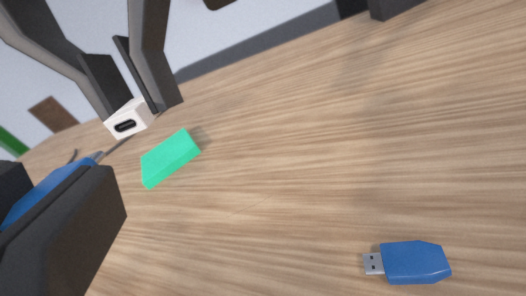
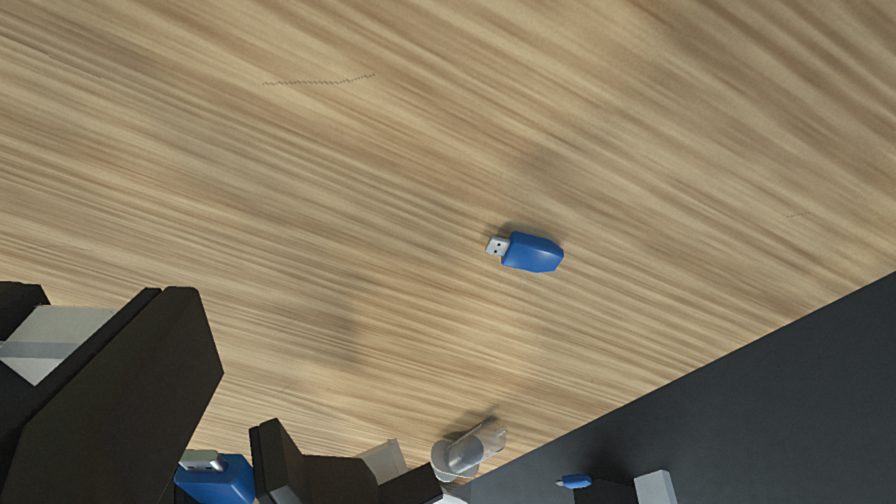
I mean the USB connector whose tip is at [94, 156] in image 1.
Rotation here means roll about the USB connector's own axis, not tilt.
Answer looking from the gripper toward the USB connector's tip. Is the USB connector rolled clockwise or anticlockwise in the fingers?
Anticlockwise
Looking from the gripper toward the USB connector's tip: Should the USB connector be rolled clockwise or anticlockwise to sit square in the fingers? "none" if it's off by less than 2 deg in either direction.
Clockwise
